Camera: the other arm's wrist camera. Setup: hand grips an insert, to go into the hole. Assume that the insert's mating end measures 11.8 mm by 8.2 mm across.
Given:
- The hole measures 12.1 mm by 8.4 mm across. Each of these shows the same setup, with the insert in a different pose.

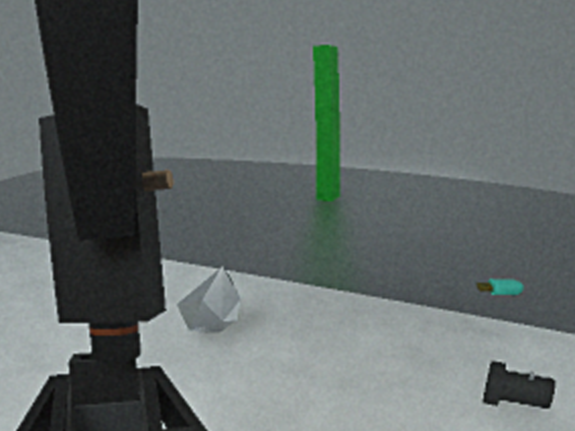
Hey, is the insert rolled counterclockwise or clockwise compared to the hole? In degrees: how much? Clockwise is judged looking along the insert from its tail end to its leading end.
24° clockwise
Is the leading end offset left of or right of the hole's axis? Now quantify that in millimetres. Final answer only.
3.3 mm right
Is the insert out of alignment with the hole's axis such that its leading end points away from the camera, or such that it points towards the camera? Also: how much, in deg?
5° away
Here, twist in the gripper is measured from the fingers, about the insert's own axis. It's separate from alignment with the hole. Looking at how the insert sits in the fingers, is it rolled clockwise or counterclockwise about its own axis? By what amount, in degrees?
24° clockwise
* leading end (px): [117, 356]

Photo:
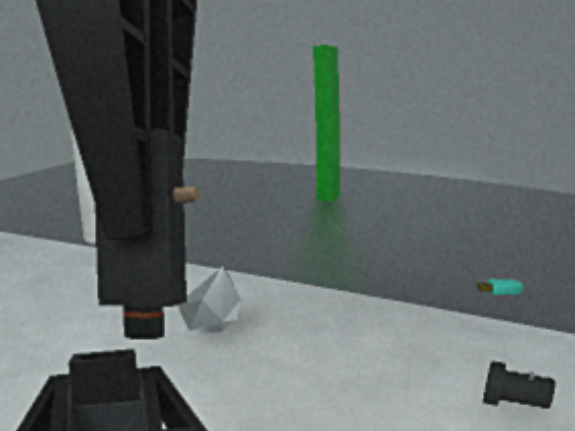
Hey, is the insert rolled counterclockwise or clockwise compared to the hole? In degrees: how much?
27° clockwise
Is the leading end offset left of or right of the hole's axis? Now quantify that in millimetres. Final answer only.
11.1 mm right
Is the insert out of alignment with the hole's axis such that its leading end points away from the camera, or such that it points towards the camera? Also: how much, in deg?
2° away
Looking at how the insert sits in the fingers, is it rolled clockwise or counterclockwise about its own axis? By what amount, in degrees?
0°
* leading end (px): [144, 336]

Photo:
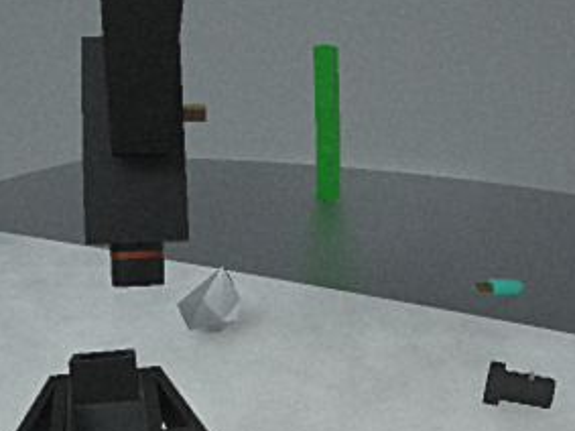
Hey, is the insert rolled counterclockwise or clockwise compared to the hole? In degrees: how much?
0°
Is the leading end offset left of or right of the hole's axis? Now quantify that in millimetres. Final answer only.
9.6 mm right
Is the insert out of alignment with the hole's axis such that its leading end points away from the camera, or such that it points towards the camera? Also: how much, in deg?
0°
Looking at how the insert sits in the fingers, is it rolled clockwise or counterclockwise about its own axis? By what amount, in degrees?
0°
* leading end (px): [138, 285]

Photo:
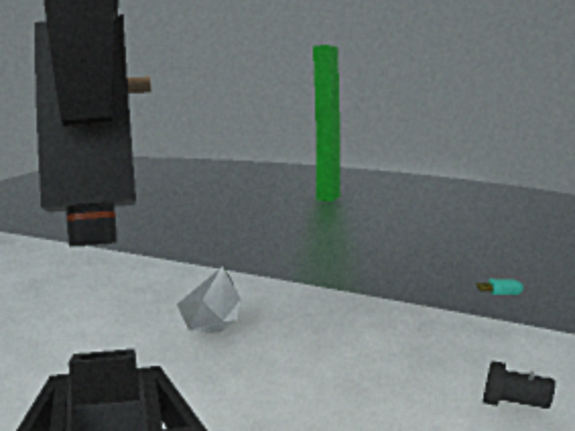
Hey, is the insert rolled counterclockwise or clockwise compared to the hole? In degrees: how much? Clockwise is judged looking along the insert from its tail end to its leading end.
0°
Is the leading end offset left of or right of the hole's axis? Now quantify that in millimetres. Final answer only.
0.0 mm
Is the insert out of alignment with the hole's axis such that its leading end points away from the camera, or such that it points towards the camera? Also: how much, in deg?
0°
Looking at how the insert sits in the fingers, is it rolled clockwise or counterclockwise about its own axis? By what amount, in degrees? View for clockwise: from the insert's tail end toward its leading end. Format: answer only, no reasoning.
0°
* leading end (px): [93, 245]

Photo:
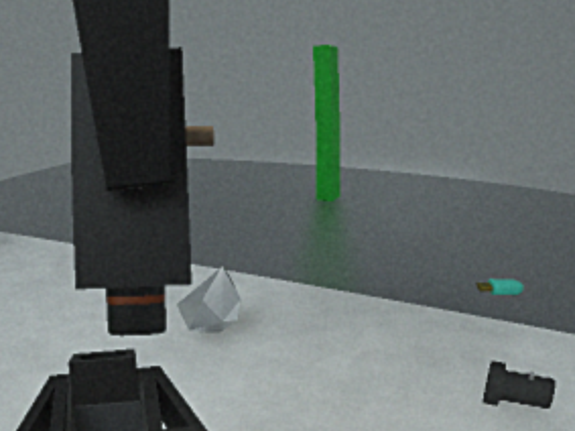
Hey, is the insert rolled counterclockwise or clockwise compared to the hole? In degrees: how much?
5° clockwise
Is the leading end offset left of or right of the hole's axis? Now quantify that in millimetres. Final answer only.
7.9 mm right
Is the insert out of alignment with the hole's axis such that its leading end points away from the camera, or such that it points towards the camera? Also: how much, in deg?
0°
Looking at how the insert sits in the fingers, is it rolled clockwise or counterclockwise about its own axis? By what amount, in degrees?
5° clockwise
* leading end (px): [137, 332]

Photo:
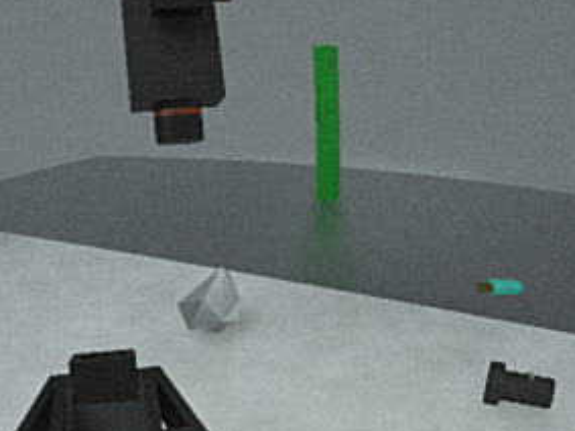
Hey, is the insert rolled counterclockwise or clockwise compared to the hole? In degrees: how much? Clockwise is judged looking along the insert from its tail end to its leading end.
1° counterclockwise
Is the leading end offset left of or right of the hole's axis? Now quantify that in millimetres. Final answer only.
22.7 mm right
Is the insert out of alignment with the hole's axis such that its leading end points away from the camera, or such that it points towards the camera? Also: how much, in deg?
3° away
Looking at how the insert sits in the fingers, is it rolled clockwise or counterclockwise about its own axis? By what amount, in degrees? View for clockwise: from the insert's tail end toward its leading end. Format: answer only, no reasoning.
1° counterclockwise
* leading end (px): [180, 142]

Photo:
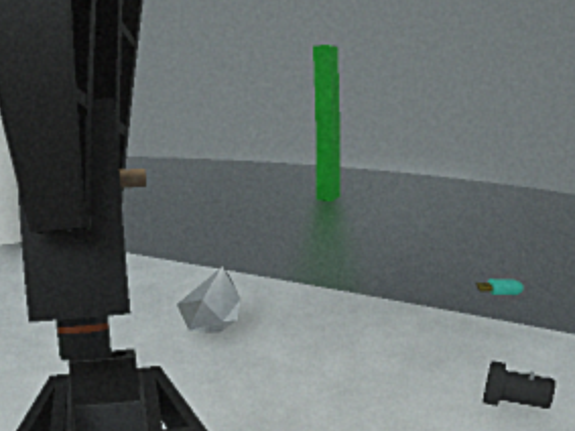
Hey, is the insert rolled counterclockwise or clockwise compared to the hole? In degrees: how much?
0°
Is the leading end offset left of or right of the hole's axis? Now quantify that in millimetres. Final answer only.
4.0 mm left
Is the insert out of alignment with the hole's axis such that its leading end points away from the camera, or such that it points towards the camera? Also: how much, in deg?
0°
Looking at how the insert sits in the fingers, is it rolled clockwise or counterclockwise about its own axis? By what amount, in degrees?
16° counterclockwise
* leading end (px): [85, 356]

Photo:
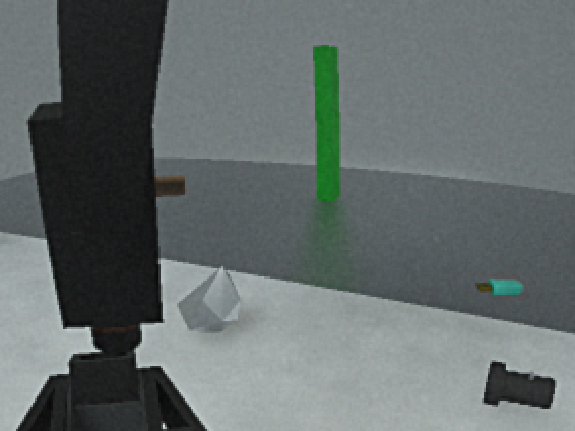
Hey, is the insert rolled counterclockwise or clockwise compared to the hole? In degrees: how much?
4° clockwise
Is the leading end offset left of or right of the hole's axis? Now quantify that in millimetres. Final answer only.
3.8 mm right
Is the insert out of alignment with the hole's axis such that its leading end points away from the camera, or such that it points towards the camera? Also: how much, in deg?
31° away
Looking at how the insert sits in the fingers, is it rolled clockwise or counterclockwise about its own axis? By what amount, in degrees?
4° clockwise
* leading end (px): [117, 341]
